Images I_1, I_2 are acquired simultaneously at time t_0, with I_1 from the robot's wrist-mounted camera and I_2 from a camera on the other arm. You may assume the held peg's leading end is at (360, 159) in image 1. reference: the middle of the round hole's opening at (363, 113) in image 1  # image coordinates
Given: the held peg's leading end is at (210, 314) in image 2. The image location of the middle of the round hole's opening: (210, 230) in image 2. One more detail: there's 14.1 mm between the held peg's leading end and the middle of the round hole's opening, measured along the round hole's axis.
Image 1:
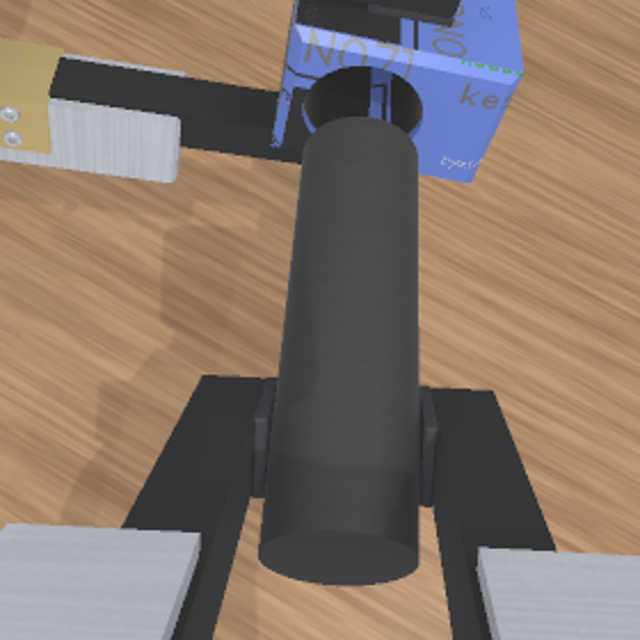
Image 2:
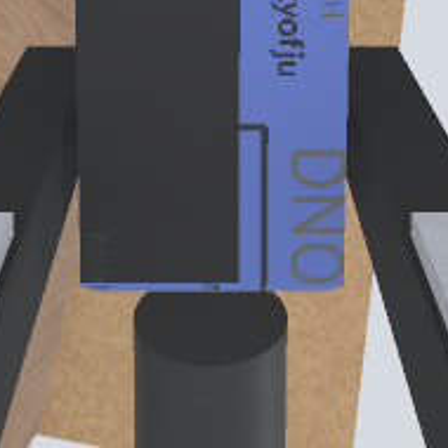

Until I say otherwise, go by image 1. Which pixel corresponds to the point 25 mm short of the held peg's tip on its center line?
(355, 252)
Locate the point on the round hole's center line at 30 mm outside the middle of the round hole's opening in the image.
(357, 216)
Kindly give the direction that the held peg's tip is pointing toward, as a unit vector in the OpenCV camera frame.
[0.04, -0.78, 0.62]
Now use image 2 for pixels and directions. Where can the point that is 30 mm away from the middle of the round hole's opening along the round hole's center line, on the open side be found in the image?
(210, 406)
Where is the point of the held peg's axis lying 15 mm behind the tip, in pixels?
(210, 401)
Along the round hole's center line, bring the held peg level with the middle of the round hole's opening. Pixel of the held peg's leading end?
(210, 230)
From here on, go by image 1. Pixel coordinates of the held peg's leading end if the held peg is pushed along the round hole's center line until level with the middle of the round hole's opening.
(363, 113)
